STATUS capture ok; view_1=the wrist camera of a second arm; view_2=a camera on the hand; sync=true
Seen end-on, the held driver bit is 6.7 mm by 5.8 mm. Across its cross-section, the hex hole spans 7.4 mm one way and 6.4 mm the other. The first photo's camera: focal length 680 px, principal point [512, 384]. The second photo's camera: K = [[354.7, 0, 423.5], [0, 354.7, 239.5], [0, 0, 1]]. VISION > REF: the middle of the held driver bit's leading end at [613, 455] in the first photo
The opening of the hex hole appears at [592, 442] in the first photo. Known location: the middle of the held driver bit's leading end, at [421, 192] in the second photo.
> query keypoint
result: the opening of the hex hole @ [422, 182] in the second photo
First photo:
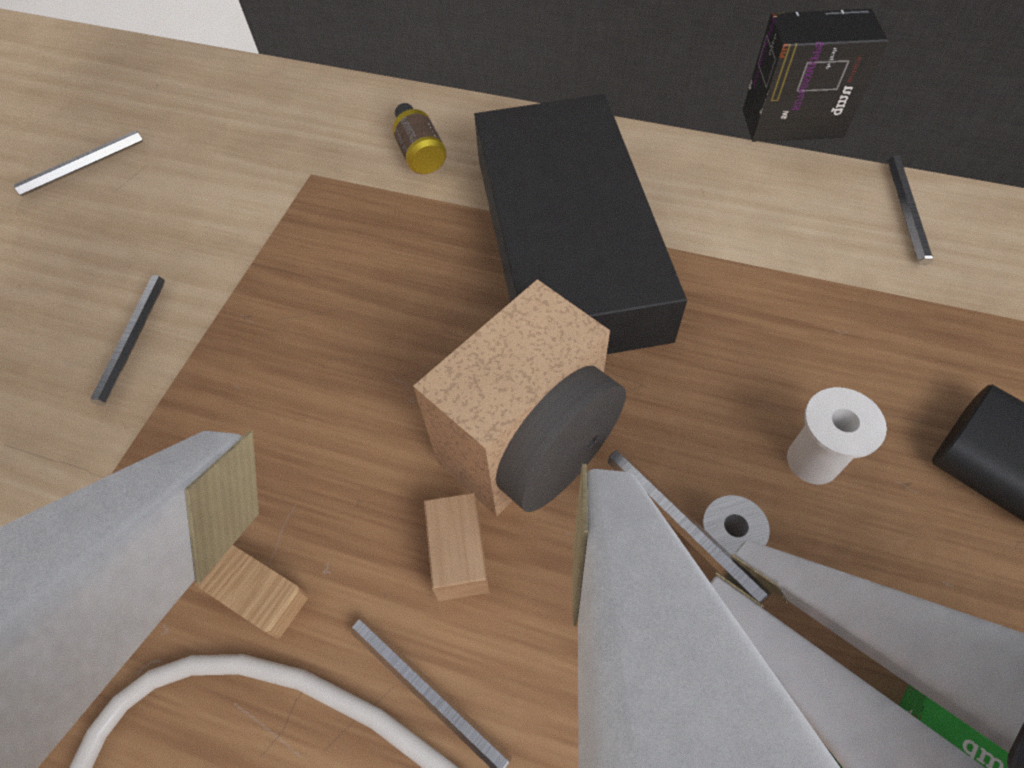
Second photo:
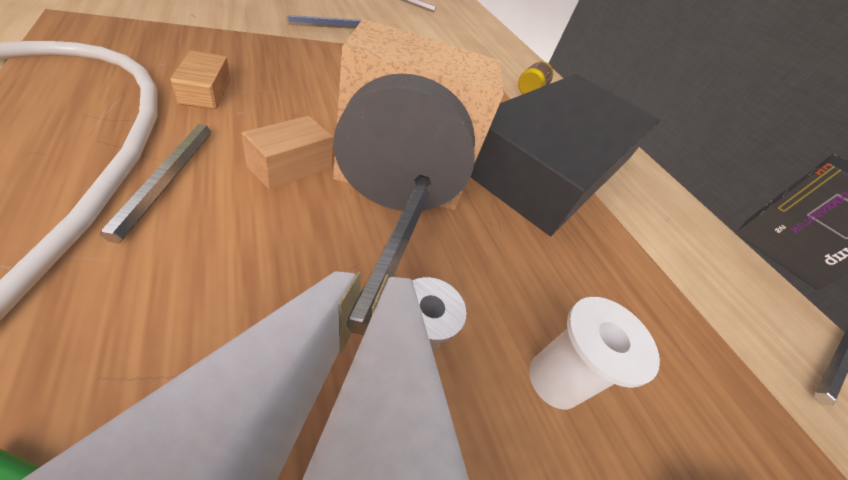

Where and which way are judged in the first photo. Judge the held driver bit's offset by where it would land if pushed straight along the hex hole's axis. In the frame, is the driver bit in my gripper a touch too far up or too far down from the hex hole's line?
up

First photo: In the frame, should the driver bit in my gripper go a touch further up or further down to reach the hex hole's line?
down

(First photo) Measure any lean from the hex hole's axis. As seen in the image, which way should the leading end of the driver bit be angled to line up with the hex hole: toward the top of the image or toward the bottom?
bottom

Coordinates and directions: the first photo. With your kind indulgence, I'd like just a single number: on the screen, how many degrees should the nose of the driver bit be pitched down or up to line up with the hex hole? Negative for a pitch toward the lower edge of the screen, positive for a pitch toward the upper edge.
-5°

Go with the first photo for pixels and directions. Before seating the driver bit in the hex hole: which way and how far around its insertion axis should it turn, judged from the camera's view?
clockwise 13°

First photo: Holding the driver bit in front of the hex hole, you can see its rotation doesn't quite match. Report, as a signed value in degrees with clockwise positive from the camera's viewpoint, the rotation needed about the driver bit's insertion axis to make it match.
+13 degrees

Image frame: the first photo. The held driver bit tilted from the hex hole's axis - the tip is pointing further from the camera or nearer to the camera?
Further

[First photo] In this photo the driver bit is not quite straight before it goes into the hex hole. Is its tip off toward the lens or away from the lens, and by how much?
Away from the lens, 10°

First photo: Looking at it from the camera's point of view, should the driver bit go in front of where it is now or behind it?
behind

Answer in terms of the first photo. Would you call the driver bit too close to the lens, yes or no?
Yes

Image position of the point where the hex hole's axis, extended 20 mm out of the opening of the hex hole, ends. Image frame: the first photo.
[635, 476]

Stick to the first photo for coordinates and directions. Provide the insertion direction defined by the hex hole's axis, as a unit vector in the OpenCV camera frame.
[-0.72, -0.58, 0.38]

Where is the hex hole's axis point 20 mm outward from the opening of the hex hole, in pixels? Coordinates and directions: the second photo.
[416, 214]

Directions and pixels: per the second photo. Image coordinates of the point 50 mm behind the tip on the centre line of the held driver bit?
[380, 277]

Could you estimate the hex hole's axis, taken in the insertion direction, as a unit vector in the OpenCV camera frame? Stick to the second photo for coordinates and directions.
[0.11, -0.72, 0.68]

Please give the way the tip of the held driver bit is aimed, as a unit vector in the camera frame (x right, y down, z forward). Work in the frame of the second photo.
[0.22, -0.59, 0.78]

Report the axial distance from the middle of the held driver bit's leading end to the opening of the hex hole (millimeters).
9.6 mm

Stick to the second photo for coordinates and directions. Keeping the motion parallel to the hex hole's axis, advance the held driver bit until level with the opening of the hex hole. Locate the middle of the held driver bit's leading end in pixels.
[424, 177]

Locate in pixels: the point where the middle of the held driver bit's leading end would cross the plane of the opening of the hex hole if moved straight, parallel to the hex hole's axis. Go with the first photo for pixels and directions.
[593, 439]
